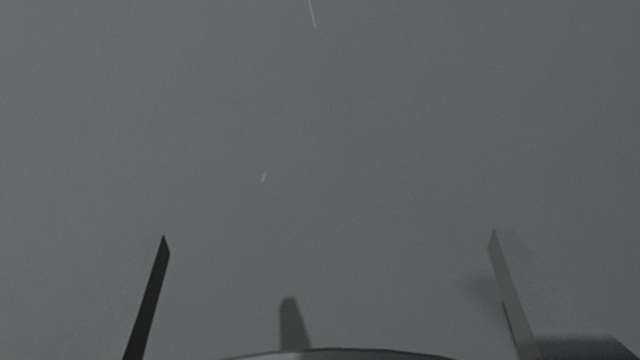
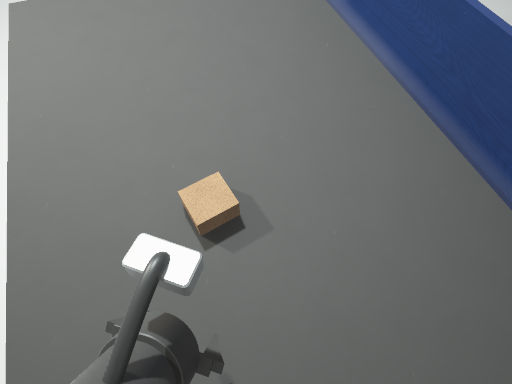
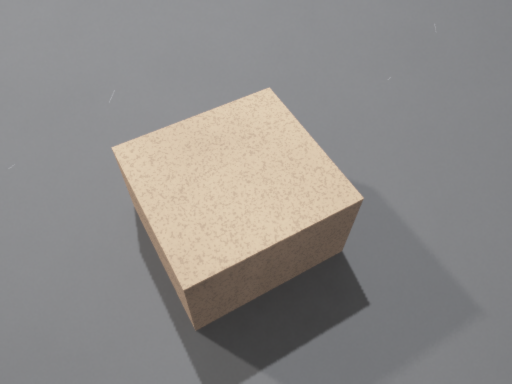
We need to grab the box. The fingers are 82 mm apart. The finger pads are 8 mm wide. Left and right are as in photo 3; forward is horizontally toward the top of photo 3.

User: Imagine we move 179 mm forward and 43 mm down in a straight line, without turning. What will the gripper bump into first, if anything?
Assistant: The box
